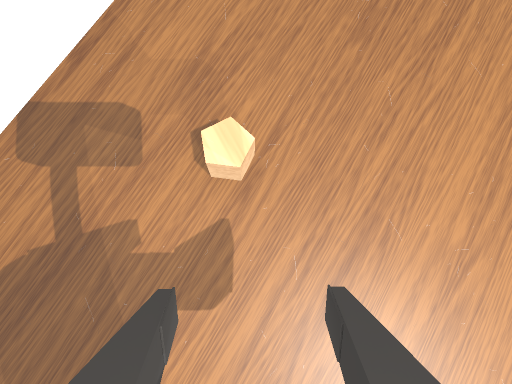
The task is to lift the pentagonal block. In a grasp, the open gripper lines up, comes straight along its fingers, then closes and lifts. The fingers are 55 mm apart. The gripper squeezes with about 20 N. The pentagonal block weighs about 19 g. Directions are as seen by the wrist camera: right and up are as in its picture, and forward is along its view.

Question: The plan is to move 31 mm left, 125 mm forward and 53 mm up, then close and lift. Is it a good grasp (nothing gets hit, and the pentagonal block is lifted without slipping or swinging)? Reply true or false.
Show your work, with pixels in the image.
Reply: Open fingertips: (174, 176) and (249, 175)
Their height above the table: 15 mm
Way in: clear.
The fingers overlap it by 9 mm from their tips.
They meet a corner or a slope.
That's too steep for friction to hold.
Answer: false

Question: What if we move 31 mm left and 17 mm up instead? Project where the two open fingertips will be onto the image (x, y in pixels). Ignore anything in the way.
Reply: (92, 257) and (242, 255)
